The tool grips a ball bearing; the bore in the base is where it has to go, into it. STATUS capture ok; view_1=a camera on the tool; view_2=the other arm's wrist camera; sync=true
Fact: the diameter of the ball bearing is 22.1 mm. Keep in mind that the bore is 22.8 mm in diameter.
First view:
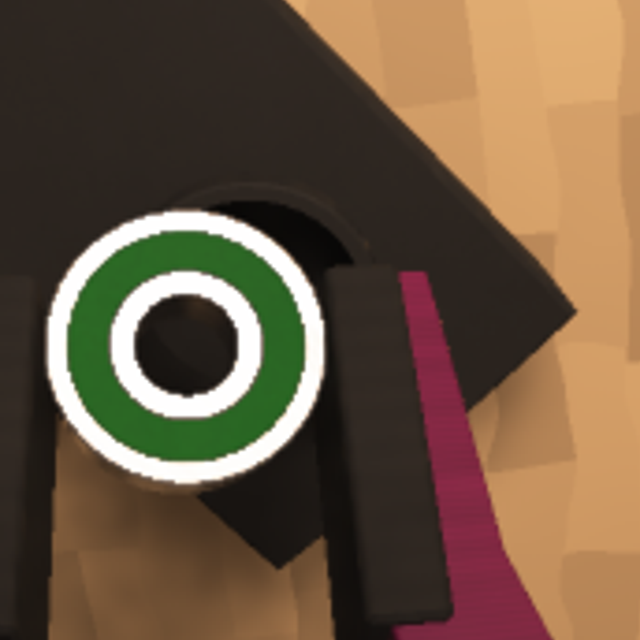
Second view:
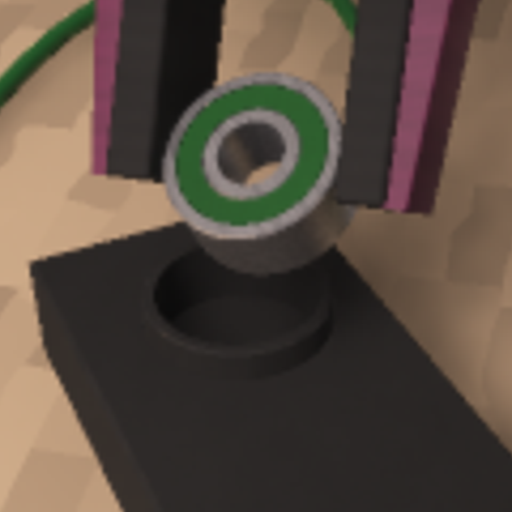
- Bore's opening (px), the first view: (249, 312)
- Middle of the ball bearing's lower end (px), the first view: (180, 365)
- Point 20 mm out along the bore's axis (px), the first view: (247, 388)
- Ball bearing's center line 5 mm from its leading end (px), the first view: (183, 355)
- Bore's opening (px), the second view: (237, 290)
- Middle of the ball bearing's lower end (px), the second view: (273, 192)
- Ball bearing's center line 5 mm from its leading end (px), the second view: (262, 173)
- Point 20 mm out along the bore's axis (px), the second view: (233, 163)
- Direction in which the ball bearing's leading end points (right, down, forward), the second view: [0.29, 0.33, 0.90]
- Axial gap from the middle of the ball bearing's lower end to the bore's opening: 17.5 mm
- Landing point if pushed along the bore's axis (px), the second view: (274, 303)
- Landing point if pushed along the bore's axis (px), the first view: (190, 302)
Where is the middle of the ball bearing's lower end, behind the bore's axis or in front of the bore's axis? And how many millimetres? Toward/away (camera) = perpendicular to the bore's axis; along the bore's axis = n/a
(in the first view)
0.6 mm in front
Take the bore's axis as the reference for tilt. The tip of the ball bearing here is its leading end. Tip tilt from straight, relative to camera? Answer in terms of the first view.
31° away from the camera.
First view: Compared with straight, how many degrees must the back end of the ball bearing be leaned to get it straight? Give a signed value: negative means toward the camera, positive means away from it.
+31°
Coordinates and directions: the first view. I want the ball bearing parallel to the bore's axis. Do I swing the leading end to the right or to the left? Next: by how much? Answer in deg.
3 deg right
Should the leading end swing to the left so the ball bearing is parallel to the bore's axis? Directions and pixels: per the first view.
No
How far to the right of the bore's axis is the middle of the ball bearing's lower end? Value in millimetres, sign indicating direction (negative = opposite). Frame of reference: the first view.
-5.8
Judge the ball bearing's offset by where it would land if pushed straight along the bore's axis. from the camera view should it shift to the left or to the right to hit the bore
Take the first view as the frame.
to the right
